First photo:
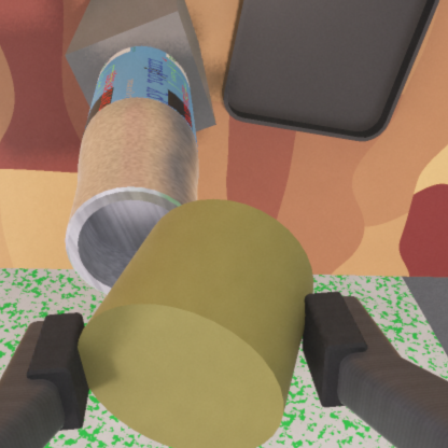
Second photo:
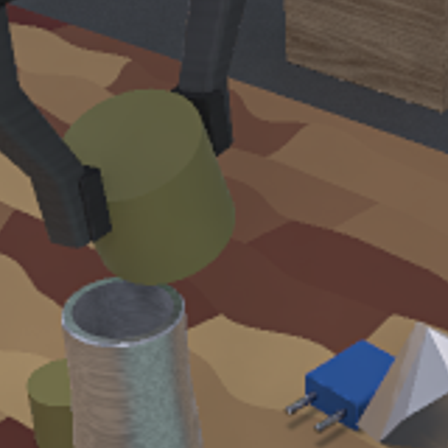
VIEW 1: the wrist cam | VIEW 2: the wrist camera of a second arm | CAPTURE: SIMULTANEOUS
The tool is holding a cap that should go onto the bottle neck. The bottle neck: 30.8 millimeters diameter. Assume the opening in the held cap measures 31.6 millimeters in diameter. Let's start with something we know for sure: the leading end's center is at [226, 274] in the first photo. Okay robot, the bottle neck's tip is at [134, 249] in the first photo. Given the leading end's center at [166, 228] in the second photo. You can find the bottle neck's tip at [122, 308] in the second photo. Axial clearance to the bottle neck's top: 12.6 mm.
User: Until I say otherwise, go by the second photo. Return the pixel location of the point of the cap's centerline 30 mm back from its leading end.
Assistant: [130, 147]
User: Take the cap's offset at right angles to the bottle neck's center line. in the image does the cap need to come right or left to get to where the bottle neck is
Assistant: left
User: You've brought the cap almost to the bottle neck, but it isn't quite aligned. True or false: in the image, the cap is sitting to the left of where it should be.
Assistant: False
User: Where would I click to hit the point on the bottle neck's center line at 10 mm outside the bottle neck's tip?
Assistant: [118, 274]
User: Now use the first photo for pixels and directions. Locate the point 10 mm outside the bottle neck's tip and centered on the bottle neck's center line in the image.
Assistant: [132, 276]
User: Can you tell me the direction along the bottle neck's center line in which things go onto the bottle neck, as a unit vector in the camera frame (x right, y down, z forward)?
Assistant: [-0.07, -0.63, 0.78]
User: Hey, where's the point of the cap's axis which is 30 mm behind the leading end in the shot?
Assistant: [179, 380]
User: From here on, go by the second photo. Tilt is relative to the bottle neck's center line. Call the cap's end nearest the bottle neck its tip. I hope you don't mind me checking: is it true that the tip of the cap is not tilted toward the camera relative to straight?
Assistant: Yes
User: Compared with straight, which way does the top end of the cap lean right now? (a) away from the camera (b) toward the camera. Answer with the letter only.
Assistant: b
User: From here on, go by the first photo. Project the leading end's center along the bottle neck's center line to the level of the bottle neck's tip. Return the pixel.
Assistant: [221, 241]
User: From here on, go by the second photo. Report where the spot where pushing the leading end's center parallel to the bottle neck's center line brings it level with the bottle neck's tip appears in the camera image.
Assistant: [170, 270]
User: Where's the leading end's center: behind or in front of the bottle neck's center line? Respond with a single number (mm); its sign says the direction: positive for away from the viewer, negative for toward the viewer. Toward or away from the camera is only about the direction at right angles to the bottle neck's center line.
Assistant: 15
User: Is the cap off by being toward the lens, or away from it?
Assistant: Away from the lens, 15 mm.
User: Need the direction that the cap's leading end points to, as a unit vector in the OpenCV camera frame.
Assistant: [0.24, 0.63, 0.74]
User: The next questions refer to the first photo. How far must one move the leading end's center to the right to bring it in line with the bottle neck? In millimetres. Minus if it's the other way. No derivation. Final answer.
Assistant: -20
